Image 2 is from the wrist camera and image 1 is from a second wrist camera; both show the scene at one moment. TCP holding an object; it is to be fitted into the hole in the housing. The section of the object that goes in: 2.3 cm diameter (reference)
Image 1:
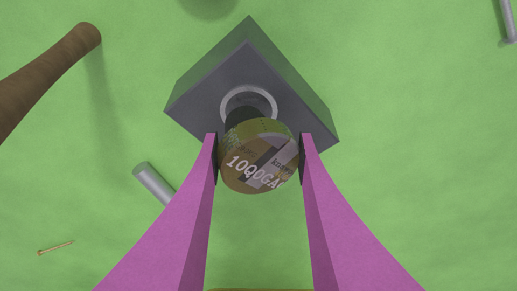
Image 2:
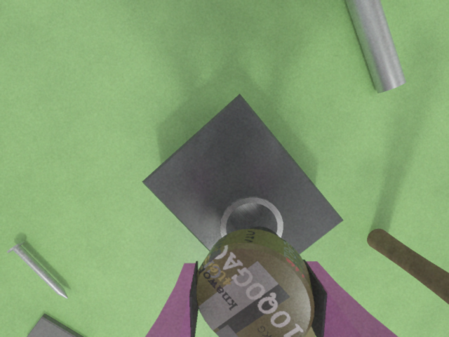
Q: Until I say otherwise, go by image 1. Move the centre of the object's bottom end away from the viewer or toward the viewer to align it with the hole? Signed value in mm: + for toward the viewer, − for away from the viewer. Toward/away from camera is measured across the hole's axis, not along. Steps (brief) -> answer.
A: Image 1: leading end at (243, 121), hole at (248, 112)
Image 2: leading end at (260, 247), hole at (251, 227)
Let g be the gap along the axis, d the offset away from image 1's camera, and s the offset to the right in image 1
s ≈ -2.1 mm
In image 1 it looks 4.5 mm out along the axis: 0.54 g + 0.84 d + 0.01 s = 4.5
In image 2 it looks 8.2 mm out along the axis: 0.44 g - 0.83 d - 0.33 s = 8.2
Solving: g = 12.3 mm, d = -2.5 mm
Answer: -2.5

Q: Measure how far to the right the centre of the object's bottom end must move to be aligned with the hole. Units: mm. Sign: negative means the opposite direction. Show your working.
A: Leading end at (243, 121), hole at (248, 112)
Gap along the axis ≈ 12.3 mm
Pushed straight in, it lands at (244, 107)
Its miss has a component of 4.2 px to the left
Scale that way ≈ 2.05 px/mm
Offset = 4.2 / 2.05 = 2.0 mm
Answer: 2.0

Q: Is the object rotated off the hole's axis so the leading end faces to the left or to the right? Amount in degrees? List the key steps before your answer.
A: Leading end at (243, 121)
30 mm back along its center line: (262, 166)
If it were straight, that would be at (240, 166)
The difference has a component of 21.3 px to the right
At about 2.62 px/mm, that's 21.3 / 2.62 = 8.1 mm
Its tail end leans asin(8.1 / 30) = 16° that way, so its leading end points to the left
Answer: 16° left

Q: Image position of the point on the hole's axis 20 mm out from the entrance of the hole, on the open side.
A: (247, 136)

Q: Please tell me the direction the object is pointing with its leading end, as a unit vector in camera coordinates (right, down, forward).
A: [-0.27, -0.63, 0.73]

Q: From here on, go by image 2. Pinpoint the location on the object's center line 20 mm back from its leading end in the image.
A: (254, 278)

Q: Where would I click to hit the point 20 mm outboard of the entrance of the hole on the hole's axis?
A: (259, 252)

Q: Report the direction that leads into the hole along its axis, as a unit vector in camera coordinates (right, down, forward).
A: [-0.02, -0.17, 0.99]

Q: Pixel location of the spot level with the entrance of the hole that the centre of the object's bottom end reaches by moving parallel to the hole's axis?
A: (255, 233)

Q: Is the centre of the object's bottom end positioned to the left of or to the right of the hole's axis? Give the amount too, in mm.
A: 0.9 mm right

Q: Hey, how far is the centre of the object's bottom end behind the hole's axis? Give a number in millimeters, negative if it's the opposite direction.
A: 3.1

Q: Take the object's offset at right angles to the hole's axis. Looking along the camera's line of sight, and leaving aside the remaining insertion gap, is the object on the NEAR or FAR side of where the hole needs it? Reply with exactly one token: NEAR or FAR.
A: FAR
